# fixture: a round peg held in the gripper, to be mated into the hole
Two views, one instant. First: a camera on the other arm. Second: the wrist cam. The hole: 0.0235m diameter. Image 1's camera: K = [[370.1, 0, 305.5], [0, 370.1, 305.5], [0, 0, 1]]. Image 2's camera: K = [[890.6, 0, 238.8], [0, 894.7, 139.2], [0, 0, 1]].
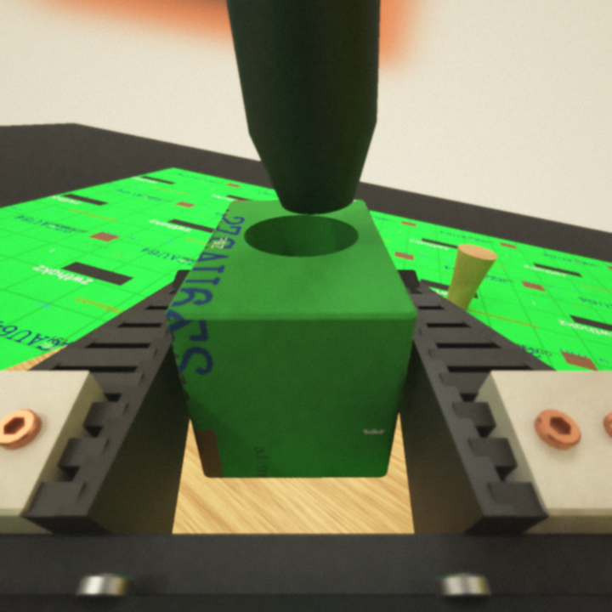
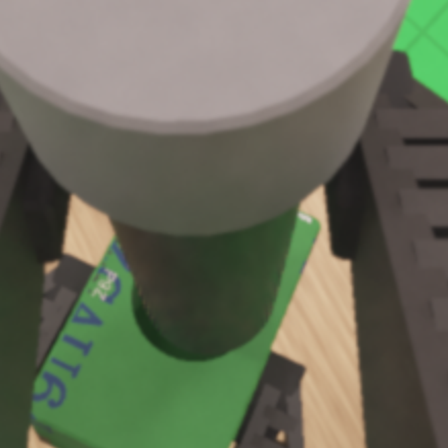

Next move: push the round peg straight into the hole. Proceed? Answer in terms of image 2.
No. Tilt the round peg's back end 5° right and 6° away from the camera, pivoting on its tip. Move the round peg 3.0 mm left and 2.1 mm away from the camera. Then guide it straight in.
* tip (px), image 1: x=317, y=199
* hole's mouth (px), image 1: x=301, y=233
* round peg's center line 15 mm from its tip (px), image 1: x=311, y=111
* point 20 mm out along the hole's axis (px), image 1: x=300, y=125
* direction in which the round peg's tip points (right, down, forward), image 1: [0.09, 0.79, 0.61]
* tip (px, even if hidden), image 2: x=211, y=302
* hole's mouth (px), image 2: x=195, y=297
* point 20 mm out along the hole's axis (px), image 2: x=206, y=264
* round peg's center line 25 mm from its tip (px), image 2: x=208, y=268
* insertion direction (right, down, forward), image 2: [-0.14, 0.42, 0.89]
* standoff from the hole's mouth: 7.5 mm
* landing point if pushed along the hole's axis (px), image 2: x=206, y=313
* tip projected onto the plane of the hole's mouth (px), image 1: x=316, y=236

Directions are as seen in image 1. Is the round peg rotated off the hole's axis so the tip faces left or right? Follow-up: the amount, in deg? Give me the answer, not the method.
5° right
